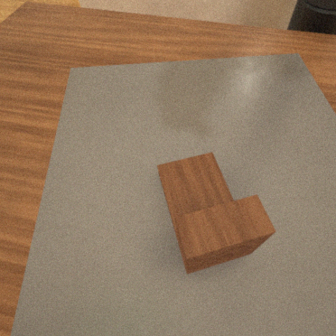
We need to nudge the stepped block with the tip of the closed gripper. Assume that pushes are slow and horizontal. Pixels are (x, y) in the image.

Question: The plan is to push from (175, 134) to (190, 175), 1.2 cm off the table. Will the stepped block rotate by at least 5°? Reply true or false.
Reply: false
